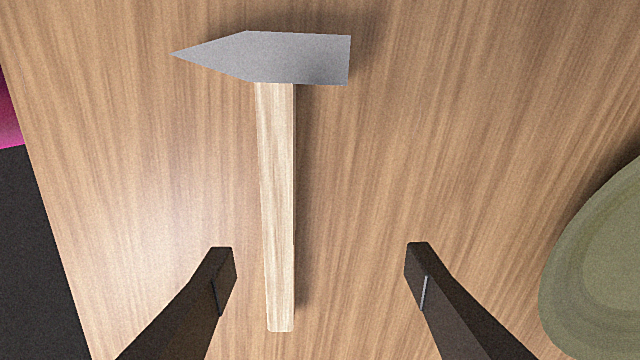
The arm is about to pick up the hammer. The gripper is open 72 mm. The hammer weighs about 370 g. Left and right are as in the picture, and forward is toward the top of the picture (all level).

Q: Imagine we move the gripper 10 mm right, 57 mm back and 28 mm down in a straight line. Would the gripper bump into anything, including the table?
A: No
